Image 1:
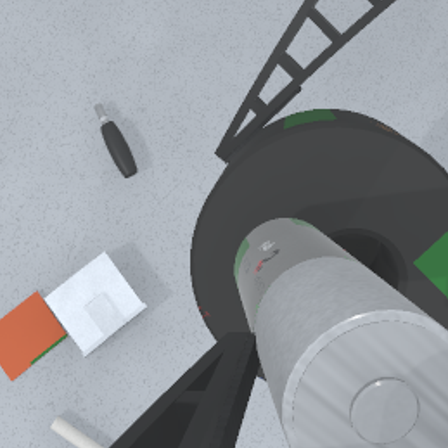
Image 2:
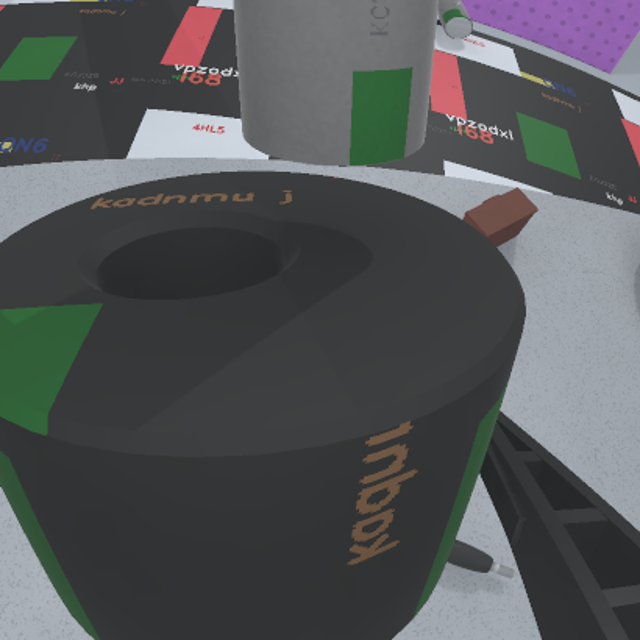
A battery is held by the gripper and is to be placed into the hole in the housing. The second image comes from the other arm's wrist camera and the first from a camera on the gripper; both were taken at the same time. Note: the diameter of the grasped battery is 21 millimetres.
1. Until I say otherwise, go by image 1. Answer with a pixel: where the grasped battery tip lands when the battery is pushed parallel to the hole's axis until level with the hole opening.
(284, 249)

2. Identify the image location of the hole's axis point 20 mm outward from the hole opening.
(362, 315)

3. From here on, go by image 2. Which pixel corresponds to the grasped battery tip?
(333, 131)

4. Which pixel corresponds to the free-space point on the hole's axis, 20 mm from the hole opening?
(176, 76)

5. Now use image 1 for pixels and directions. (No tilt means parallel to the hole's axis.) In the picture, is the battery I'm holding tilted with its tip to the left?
Yes

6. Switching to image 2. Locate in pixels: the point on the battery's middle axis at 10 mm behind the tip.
(335, 50)

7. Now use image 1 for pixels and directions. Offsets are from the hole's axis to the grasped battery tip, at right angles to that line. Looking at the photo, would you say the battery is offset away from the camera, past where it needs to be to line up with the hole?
No

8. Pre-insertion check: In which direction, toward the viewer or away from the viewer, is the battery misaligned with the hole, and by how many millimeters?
Toward the viewer, 10 mm

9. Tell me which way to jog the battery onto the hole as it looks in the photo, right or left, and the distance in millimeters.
Right, 14 millimeters

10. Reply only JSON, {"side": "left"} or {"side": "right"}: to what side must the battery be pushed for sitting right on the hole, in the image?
{"side": "right"}

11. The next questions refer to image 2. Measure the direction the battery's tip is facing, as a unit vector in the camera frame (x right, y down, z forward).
[0.03, 0.62, 0.78]

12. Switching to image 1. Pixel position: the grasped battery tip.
(284, 267)

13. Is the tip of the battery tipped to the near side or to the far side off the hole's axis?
Far side

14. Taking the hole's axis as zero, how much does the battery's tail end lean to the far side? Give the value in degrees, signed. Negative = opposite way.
-5

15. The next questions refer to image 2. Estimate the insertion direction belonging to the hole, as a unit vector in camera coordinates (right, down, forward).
[0.00, 0.76, 0.65]

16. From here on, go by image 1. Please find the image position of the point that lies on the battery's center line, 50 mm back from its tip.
(338, 345)

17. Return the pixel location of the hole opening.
(352, 282)

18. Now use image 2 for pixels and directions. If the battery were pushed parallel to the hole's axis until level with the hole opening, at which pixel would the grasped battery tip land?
(329, 229)

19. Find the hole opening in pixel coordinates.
(188, 247)
